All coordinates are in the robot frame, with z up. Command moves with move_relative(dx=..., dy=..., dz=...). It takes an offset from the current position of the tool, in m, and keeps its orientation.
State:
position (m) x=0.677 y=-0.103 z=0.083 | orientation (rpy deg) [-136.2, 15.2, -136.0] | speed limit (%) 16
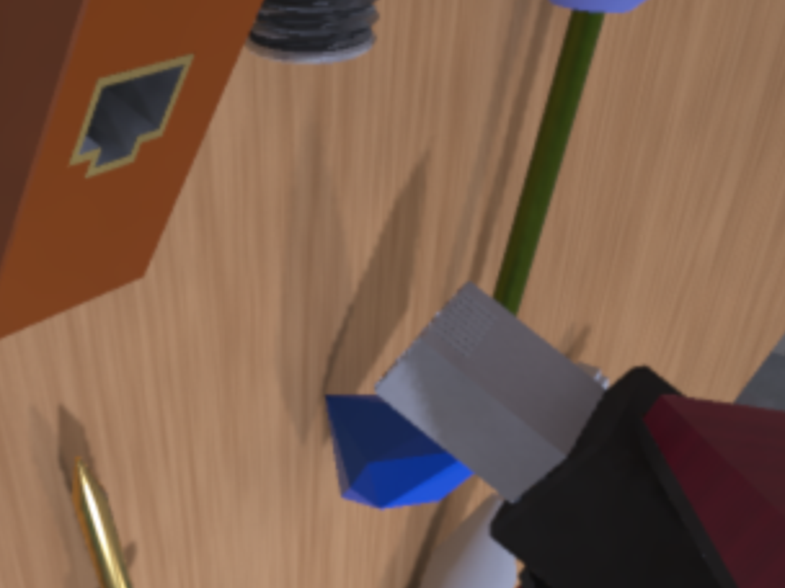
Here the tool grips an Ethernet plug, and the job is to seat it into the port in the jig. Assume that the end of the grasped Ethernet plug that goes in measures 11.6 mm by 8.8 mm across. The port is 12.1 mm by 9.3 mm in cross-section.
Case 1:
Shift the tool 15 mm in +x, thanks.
move_relative(dx=0.015, dy=0.000, dz=0.000)
